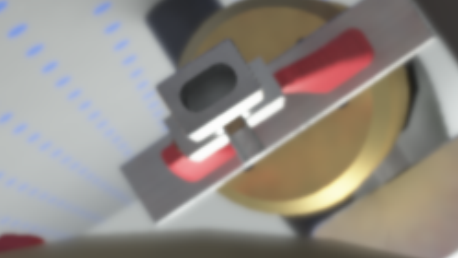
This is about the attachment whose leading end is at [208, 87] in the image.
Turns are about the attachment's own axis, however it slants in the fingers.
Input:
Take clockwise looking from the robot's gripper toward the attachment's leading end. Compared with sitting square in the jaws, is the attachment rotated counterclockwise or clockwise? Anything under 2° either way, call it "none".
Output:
none

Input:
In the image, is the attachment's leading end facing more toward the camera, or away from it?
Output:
Toward
